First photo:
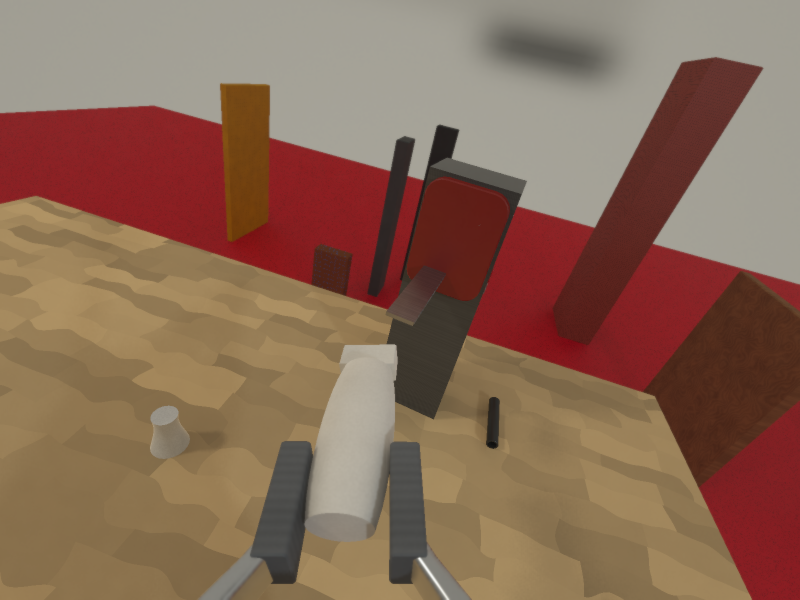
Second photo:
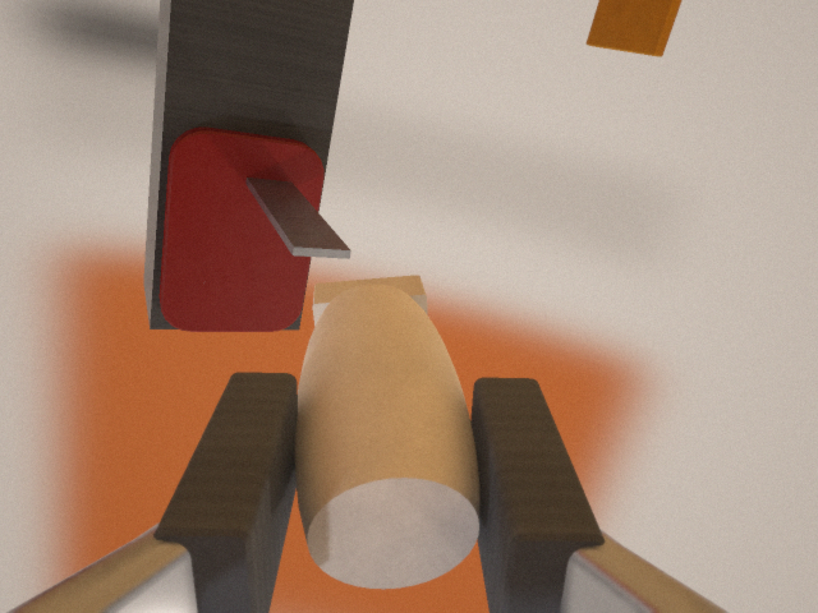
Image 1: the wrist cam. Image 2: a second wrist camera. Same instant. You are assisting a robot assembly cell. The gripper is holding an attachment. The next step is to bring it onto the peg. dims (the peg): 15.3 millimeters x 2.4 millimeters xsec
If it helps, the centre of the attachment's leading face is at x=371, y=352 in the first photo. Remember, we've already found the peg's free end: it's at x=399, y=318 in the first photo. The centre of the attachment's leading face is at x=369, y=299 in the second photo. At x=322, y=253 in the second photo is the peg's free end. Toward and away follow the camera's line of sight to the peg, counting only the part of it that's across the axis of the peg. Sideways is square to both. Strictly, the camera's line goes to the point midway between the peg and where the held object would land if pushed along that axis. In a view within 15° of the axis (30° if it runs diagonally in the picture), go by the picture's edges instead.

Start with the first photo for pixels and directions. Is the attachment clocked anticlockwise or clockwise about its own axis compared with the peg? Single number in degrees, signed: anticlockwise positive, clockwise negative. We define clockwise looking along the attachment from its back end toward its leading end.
15
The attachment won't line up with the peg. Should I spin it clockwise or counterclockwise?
Spin it 15° clockwise.
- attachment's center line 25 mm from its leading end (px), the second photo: x=374, y=351
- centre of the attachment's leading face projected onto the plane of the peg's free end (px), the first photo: x=396, y=319
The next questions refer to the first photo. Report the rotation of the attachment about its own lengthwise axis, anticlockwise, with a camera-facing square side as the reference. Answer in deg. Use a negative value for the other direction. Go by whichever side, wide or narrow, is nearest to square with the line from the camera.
14
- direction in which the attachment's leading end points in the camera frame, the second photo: [-0.10, -0.39, 0.92]
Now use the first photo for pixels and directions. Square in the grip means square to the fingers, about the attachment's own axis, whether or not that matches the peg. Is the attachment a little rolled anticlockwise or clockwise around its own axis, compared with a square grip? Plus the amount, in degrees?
5 degrees anticlockwise
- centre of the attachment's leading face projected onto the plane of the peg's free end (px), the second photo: x=329, y=249
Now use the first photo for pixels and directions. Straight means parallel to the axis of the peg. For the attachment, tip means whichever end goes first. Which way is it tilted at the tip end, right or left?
left
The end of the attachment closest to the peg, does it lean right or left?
It leans left.
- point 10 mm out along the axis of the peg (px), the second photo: x=334, y=268
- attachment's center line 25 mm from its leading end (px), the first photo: x=363, y=397
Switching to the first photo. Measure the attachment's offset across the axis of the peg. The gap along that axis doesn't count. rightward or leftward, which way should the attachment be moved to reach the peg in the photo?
rightward
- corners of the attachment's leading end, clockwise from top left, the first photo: x=344, y=344, x=396, y=344, x=397, y=361, x=347, y=361
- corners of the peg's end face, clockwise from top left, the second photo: x=293, y=246, x=351, y=250, x=349, y=259, x=292, y=255
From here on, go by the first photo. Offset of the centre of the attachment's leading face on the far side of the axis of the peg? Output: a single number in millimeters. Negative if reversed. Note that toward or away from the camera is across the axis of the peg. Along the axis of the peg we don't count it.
2
